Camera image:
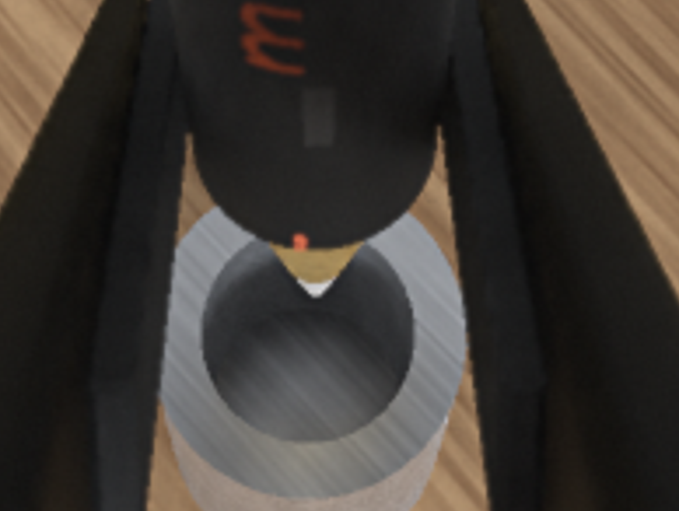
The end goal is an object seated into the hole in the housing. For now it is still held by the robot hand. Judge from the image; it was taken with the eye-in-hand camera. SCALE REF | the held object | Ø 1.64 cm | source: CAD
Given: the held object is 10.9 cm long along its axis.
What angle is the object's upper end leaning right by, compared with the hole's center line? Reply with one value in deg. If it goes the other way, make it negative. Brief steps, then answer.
Leading end at (315, 285)
30 mm back along its center line: (314, 144)
If it were straight, that would be at (319, 164)
The difference has a component of 5.0 px left
At about 14.92 px/mm, that's 5.0 / 14.92 = 0.3 mm
Its upper end leans asin(0.3 / 30) = 1° that way, so its leading end points right
So: -1

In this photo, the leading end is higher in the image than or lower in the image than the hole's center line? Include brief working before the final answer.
Leading end at (315, 285), hole at (308, 330)
Gap along the axis ≈ 5.3 mm
Pushed straight in, it lands at (315, 303)
Its miss has a component of 27.8 px up in the image
Scale that way ≈ 12.4 px/mm
Offset = 27.8 / 12.4 = 2.2 mm
So: higher

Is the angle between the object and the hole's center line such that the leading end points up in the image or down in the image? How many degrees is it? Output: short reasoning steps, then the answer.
Leading end at (315, 285)
30 mm back along its center line: (314, 144)
If it were straight, that would be at (319, 164)
The difference has a component of 20.3 px up in the image
At about 14.51 px/mm, that's 20.3 / 14.51 = 1.4 mm
Its upper end leans asin(1.4 / 30) = 3° that way, so its leading end points down in the image
So: down, 3°

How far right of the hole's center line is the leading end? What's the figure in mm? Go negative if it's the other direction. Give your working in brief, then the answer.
Leading end at (315, 285), hole at (308, 330)
Gap along the axis ≈ 5.3 mm
Pushed straight in, it lands at (315, 303)
Its miss has a component of 7.2 px right
Scale that way ≈ 12.2 px/mm
Offset = 7.2 / 12.2 = 0.6 mm
So: 0.6
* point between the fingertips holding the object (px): (313, 51)
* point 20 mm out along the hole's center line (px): (309, 262)
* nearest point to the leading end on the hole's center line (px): (308, 314)
